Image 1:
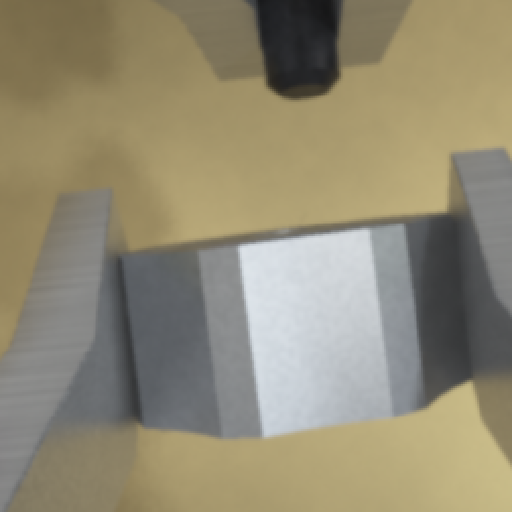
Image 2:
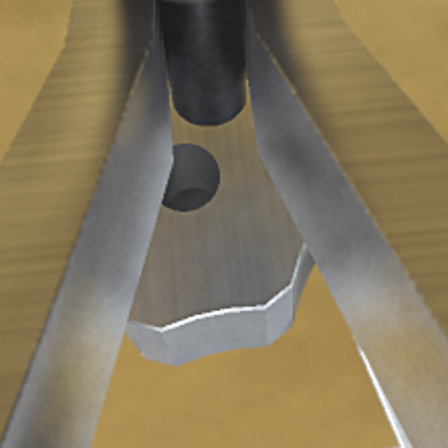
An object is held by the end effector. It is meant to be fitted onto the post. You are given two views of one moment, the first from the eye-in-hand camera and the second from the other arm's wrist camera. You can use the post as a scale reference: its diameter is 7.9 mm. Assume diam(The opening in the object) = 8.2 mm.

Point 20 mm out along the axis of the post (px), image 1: [326, 283]
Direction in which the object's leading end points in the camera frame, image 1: [-0.13, -0.99, -0.01]
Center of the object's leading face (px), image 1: [283, 232]
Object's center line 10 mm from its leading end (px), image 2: [191, 207]
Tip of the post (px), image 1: [304, 92]
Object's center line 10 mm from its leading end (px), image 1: [295, 329]
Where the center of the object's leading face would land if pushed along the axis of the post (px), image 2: [174, 103]
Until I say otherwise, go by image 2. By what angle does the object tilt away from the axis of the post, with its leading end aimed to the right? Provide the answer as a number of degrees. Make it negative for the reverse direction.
-1.3
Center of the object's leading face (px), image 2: [184, 176]
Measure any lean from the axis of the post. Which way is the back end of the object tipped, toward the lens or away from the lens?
Away from the lens
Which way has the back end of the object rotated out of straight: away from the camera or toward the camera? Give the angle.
Away from the camera, 9.4°
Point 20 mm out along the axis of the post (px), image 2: [220, 200]
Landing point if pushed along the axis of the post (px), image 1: [268, 97]
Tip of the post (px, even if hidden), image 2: [210, 101]
